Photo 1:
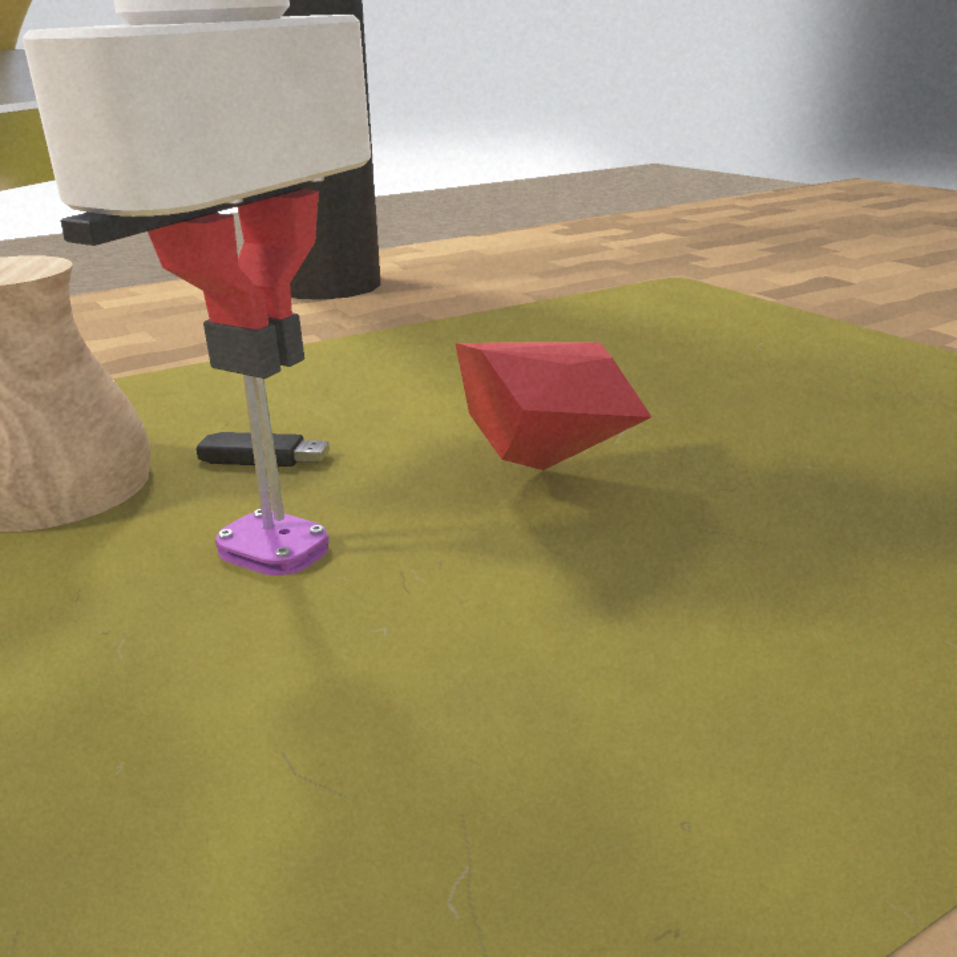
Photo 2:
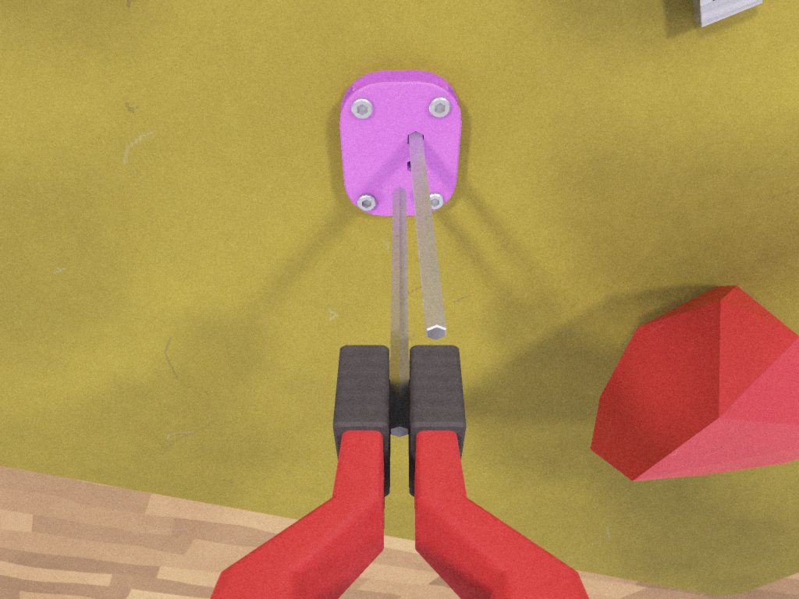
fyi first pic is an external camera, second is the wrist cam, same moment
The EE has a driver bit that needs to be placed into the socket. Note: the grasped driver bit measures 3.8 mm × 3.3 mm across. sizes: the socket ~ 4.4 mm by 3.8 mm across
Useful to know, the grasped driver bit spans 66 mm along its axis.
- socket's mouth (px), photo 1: (284, 531)
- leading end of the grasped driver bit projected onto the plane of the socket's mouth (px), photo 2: (398, 174)
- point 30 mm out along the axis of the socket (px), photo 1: (275, 453)
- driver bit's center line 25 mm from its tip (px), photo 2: (399, 261)
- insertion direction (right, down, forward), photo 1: [0.02, 0.90, 0.43]
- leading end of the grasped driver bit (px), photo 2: (399, 192)

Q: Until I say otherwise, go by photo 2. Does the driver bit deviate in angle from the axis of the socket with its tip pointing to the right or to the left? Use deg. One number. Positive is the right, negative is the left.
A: 2.1

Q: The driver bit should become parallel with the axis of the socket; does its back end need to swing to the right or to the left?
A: right
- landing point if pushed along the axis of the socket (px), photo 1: (282, 538)
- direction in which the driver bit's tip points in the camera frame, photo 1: [0.03, 0.89, 0.46]

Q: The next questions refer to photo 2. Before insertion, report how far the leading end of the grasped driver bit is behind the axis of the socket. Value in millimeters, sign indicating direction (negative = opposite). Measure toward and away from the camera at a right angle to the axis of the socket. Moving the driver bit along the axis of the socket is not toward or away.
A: 2.1
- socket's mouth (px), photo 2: (414, 166)
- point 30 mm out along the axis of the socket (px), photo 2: (422, 244)
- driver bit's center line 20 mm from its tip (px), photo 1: (271, 466)
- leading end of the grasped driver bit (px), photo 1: (279, 518)

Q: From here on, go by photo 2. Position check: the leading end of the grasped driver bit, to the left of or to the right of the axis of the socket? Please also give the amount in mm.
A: 4.3 mm left

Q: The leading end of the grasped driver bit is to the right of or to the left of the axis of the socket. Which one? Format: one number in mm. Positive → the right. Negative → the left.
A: -4.3
